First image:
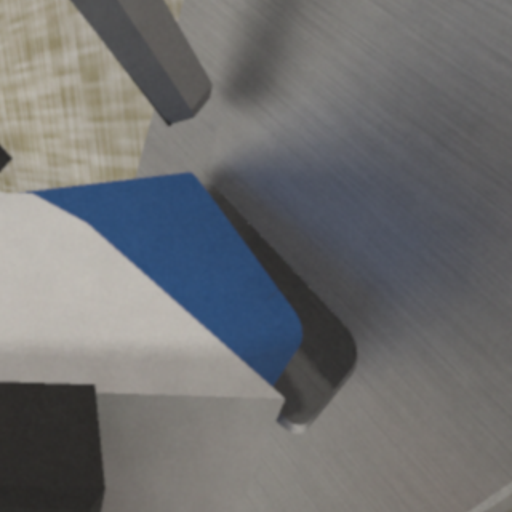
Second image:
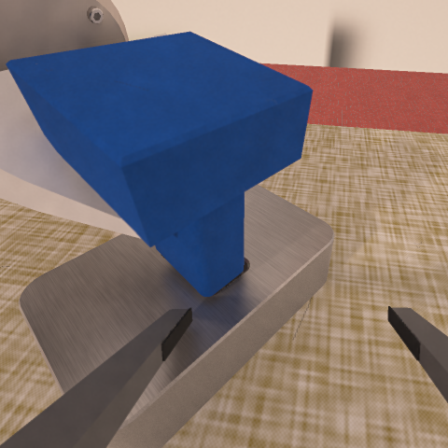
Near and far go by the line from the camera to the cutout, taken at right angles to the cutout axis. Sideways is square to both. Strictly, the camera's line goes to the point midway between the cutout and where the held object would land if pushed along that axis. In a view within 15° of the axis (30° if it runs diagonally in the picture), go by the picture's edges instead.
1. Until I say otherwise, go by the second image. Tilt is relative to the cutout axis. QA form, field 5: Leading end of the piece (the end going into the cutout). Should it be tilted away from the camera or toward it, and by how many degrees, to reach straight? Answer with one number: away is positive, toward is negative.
-7°

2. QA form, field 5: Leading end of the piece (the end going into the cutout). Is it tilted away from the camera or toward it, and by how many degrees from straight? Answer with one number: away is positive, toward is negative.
7°

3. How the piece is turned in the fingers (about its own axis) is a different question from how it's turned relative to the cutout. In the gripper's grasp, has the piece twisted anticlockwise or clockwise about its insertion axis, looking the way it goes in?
Clockwise

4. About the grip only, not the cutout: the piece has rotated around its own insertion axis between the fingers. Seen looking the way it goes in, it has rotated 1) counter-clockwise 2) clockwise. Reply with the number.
2

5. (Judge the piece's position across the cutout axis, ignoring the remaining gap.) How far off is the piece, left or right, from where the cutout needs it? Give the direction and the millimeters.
1.9 mm left

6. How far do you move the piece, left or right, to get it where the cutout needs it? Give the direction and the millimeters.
1.9 mm right

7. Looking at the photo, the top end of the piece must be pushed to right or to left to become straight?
left

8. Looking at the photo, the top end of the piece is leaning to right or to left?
right

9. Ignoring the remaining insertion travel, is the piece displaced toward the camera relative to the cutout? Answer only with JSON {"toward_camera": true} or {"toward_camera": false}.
{"toward_camera": true}
